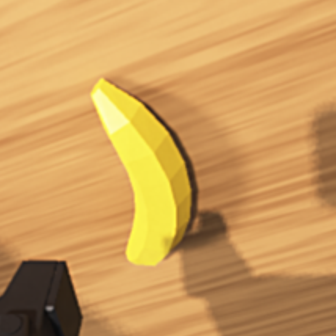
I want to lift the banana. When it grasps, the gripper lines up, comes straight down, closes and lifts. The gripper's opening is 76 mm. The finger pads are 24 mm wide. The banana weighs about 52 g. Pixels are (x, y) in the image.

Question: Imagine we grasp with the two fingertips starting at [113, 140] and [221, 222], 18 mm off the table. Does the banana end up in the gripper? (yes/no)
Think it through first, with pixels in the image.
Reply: Way in: a finger hits the banana at [114, 141].
Answer: no
